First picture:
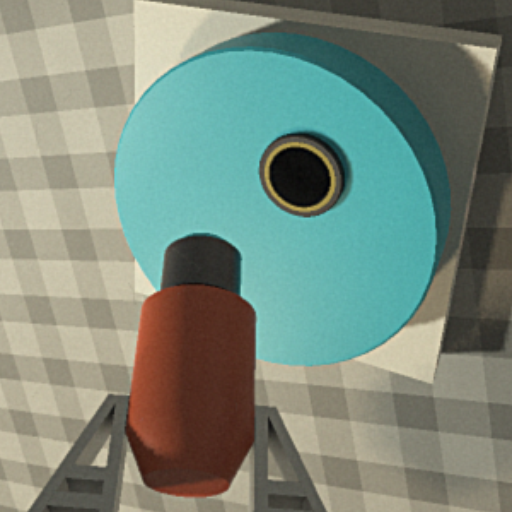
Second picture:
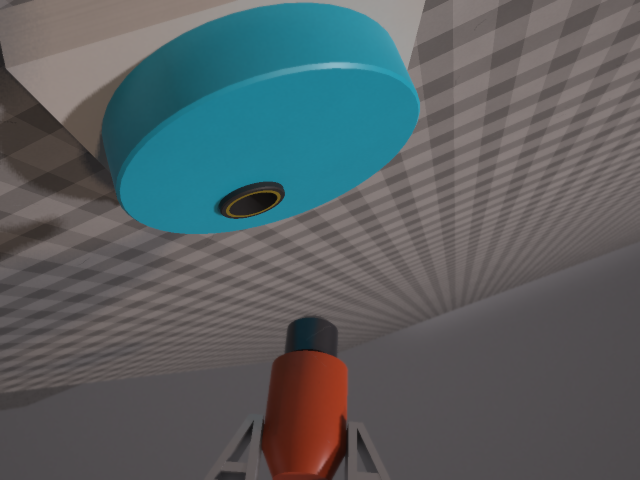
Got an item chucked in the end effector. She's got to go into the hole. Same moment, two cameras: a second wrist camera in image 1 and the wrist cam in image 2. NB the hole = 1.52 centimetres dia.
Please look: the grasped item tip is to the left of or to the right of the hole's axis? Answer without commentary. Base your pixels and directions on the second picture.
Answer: right
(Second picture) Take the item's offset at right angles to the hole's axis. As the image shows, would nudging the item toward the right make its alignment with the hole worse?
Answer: Yes
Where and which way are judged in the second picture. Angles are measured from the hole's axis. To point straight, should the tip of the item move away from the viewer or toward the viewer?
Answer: toward
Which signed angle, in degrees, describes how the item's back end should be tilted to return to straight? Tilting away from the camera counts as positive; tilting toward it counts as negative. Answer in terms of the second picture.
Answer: +28°
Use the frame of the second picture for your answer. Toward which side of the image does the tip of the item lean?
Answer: Right
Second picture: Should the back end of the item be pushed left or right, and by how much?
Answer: Right, 20°
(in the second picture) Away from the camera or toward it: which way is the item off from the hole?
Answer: away
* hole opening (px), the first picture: [299, 177]
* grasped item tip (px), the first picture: [203, 248]
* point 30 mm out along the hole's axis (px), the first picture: [250, 233]
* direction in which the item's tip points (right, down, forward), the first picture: [0.06, -0.75, 0.66]
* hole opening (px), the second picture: [253, 204]
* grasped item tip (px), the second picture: [313, 325]
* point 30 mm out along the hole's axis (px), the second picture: [284, 296]
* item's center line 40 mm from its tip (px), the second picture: [301, 472]
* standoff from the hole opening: 40.4 mm
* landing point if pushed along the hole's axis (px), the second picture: [270, 199]
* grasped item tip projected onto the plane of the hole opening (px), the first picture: [278, 170]
